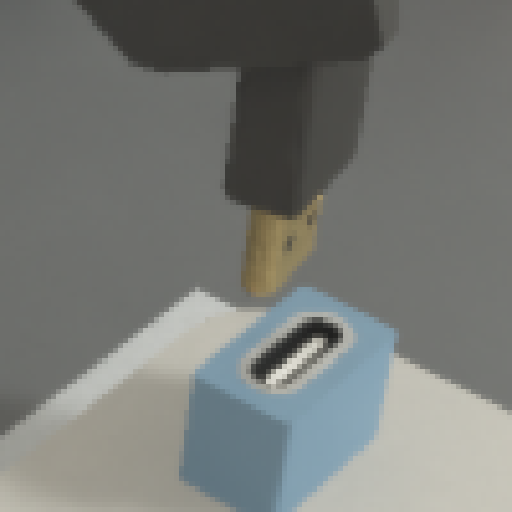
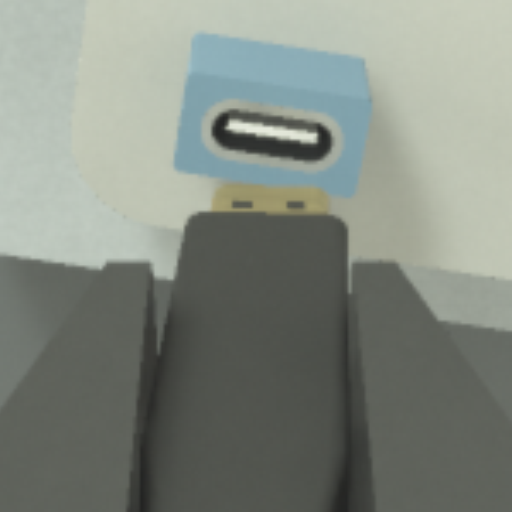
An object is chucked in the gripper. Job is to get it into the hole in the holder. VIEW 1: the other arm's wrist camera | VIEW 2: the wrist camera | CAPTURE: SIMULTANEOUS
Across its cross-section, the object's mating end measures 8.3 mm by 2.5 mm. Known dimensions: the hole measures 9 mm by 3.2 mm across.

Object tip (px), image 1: (276, 267)
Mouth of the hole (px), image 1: (296, 352)
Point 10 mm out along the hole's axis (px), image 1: (317, 230)
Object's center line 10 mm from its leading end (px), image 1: (295, 136)
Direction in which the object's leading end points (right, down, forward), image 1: [-0.09, 0.79, 0.60]
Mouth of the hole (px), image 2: (272, 135)
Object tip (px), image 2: (271, 199)
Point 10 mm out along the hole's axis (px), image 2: (272, 192)
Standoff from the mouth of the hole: 6.0 mm
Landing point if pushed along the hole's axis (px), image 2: (270, 165)
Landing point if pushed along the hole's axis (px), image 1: (265, 339)
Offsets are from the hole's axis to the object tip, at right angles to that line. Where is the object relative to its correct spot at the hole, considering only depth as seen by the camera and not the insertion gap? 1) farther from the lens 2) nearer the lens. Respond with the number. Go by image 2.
1
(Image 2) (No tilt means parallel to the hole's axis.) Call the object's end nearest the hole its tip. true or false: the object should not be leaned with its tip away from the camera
false
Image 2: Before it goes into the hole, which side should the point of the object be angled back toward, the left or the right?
It should be angled back toward the left.
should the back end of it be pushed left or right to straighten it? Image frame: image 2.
right
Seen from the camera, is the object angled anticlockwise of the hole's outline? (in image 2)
Yes
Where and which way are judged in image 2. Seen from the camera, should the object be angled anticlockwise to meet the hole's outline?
No
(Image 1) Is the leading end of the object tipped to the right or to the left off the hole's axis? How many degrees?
Right, 0.6 deg
